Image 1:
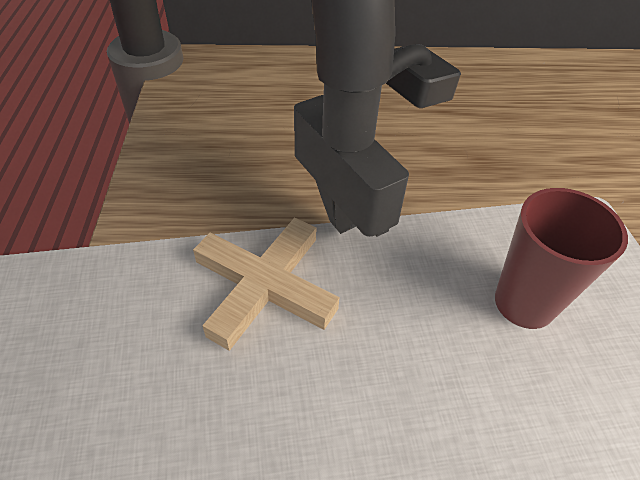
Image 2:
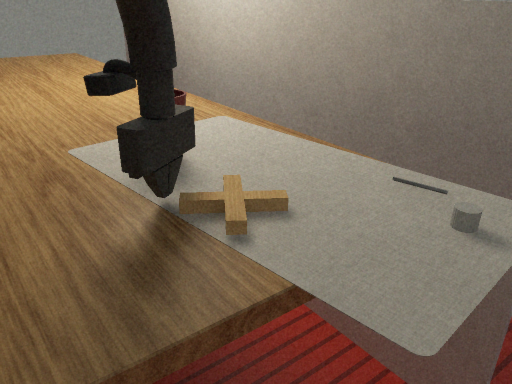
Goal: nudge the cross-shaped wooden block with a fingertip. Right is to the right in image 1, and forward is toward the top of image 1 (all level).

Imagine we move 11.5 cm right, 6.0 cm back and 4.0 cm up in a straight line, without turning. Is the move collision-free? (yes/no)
no
